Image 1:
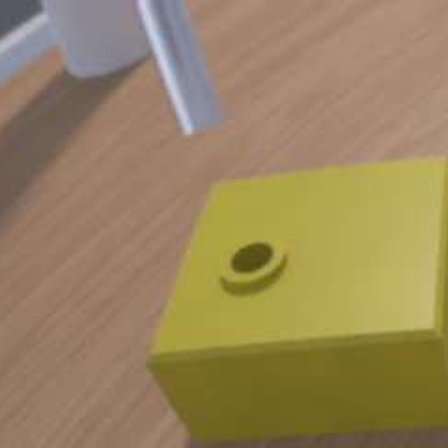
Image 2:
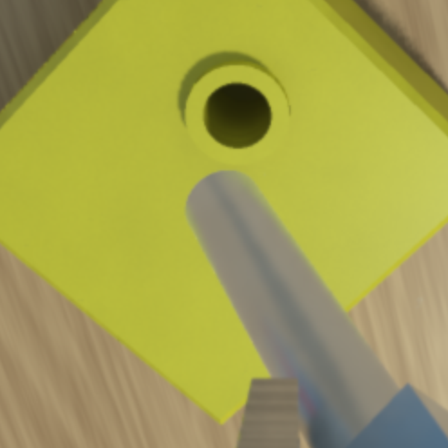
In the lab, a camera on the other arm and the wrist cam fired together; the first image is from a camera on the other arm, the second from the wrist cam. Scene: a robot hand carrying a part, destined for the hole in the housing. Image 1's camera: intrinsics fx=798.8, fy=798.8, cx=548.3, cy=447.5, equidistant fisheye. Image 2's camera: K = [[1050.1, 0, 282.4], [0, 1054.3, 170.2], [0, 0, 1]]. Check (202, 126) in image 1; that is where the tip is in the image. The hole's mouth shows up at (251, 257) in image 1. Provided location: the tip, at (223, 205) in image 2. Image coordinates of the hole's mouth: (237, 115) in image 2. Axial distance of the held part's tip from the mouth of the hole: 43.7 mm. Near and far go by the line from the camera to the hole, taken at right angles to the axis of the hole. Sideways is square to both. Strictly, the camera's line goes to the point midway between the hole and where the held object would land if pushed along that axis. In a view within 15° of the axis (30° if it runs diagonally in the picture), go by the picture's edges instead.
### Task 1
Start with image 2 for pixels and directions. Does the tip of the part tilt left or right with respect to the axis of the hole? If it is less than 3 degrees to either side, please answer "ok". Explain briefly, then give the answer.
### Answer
Tip at (223, 205)
50 mm back along its center line: (355, 418)
If it were straight, that would be at (192, 394)
The difference has a component of 166.9 px right
At about 9.63 px/mm, that's 166.9 / 9.63 = 17.3 mm
Its tail end leans asin(17.3 / 50) = 20° that way, so its tip points left
=> left

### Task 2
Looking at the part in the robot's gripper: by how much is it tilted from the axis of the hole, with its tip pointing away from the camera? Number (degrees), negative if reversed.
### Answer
-2

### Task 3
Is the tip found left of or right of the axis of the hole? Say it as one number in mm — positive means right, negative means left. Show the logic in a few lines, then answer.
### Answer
Tip at (223, 205), hole at (237, 115)
Gap along the axis ≈ 43.7 mm
Pushed straight in, it lands at (238, 115)
Its miss has a component of 0.6 px right
Scale that way ≈ 5.41 px/mm
Offset = 0.6 / 5.41 = 0.1 mm
=> +0.1
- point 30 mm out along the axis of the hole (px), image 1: (218, 170)
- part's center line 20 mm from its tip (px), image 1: (175, 50)
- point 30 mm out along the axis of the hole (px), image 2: (227, 173)
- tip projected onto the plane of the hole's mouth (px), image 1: (251, 257)

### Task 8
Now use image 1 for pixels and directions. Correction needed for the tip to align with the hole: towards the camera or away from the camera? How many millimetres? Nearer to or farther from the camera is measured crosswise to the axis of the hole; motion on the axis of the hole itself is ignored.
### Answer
0.1 mm towards
